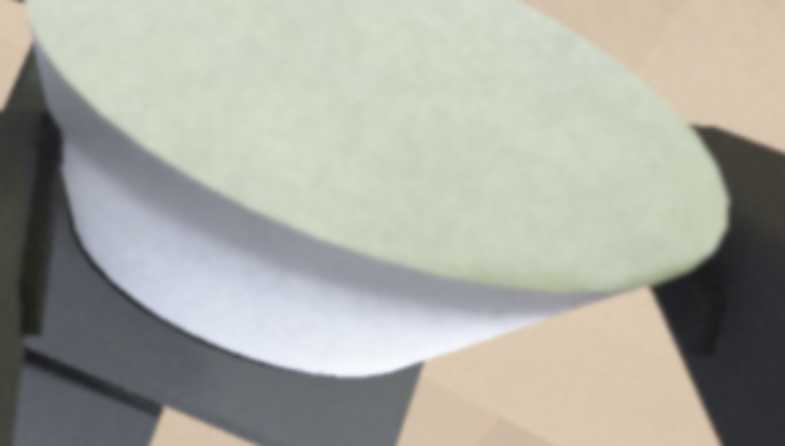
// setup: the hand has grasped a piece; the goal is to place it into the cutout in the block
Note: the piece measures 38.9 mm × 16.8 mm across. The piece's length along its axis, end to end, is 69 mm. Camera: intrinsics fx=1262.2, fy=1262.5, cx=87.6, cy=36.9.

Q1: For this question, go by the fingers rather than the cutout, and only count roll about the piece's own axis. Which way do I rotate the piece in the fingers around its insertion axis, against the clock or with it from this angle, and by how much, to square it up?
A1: Against the clock, 21°
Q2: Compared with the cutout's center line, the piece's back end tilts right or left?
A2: left
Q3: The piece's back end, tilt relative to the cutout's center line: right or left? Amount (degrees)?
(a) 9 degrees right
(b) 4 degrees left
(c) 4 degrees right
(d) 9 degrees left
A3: d
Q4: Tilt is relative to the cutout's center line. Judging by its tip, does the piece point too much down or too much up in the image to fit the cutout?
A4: down
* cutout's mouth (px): (233, 271)
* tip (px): (247, 269)
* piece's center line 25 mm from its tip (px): (273, 229)
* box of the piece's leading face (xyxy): [74, 170, 426, 374]
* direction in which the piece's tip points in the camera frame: [0.03, 0.31, 0.95]
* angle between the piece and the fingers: 42 degrees
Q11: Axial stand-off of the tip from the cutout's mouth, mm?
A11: Hard to tell from nearly end-on: roughly 4 to 19 mm. A look from the side would help.
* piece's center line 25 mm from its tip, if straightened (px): (318, 260)
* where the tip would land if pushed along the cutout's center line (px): (233, 271)
